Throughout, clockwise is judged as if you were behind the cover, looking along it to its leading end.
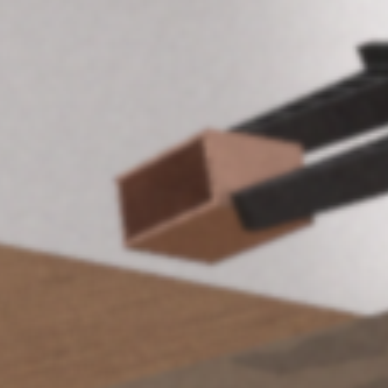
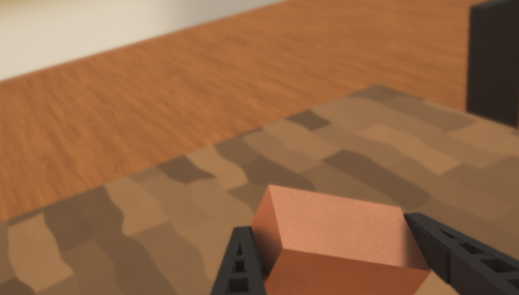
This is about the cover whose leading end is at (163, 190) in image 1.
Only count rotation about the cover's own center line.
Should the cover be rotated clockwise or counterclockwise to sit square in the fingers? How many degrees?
19° counterclockwise

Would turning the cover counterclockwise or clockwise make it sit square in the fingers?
Counterclockwise
